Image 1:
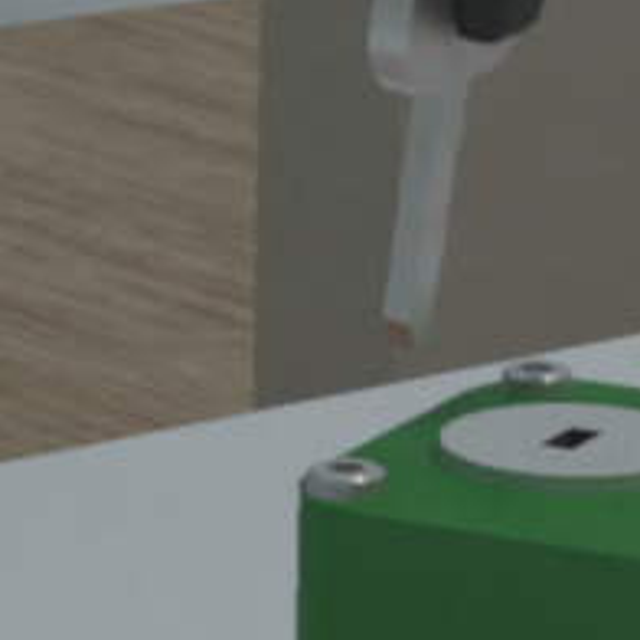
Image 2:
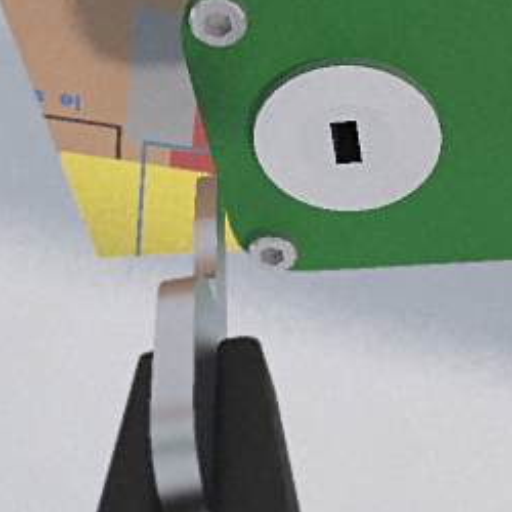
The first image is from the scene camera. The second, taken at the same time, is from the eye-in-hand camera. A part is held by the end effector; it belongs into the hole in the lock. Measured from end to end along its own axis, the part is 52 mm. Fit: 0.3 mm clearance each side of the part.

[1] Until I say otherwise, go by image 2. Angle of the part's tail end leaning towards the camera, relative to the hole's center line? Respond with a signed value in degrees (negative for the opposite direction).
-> +1

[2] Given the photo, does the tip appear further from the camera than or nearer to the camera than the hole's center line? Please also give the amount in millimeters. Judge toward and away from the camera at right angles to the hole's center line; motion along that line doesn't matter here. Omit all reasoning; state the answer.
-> further, 3.6 mm

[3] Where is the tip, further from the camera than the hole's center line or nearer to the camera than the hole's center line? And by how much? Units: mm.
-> further, 3.6 mm

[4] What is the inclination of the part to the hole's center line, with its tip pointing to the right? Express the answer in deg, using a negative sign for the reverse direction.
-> -7

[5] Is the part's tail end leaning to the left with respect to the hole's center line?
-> no

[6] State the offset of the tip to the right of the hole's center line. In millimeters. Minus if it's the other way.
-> -16.6

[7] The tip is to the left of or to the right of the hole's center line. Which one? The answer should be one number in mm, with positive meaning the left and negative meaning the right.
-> +16.6

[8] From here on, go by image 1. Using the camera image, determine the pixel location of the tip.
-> (407, 344)

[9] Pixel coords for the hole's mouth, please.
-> (571, 439)

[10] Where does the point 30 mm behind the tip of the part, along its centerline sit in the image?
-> (451, 26)

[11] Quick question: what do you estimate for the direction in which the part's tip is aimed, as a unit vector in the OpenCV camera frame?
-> [-0.17, 0.94, 0.28]

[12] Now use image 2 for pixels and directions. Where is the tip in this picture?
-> (208, 181)

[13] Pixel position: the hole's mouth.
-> (346, 142)

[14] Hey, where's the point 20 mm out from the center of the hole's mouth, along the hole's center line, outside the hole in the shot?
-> (341, 254)

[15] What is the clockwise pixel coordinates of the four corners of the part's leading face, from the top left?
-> (196, 177), (217, 173), (221, 184), (200, 188)

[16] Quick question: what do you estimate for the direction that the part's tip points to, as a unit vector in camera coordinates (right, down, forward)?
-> [0.00, -0.66, 0.75]

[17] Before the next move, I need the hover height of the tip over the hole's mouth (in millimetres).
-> 6.3 mm

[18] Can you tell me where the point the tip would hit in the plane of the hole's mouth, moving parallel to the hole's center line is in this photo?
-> (214, 149)

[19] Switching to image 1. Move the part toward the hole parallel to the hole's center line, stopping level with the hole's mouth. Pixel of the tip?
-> (405, 411)

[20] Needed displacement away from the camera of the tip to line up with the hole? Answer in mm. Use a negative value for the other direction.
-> -7.9

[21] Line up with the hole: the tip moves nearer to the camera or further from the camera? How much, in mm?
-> nearer, 7.9 mm
